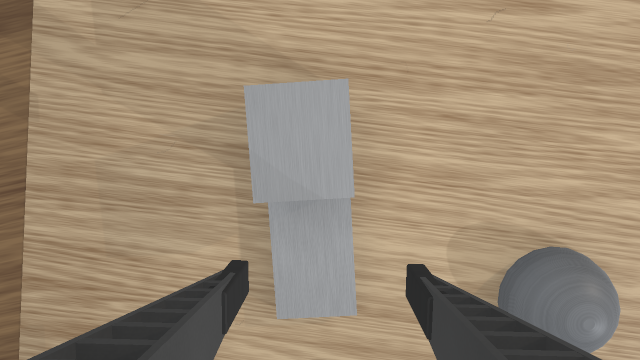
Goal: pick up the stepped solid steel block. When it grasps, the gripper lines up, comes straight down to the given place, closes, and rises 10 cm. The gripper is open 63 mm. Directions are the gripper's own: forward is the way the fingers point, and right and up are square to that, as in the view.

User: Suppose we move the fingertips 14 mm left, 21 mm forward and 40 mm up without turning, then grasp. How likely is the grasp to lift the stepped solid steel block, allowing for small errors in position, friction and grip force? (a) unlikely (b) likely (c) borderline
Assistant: b
